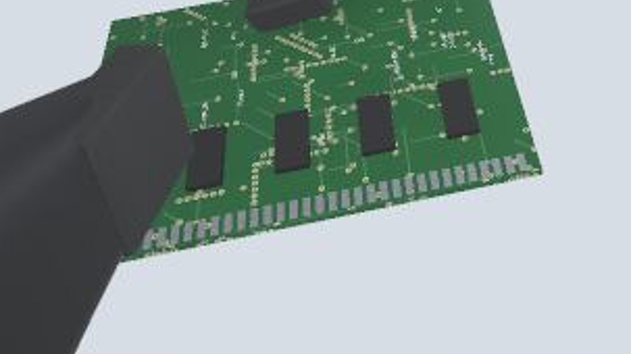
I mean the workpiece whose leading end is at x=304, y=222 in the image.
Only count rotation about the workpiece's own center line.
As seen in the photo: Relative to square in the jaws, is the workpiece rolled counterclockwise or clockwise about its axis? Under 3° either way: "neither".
Clockwise

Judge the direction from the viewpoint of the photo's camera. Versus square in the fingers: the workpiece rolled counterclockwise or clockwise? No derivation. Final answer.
Clockwise

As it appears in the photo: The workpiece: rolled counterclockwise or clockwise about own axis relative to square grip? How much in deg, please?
Clockwise, 15.8°
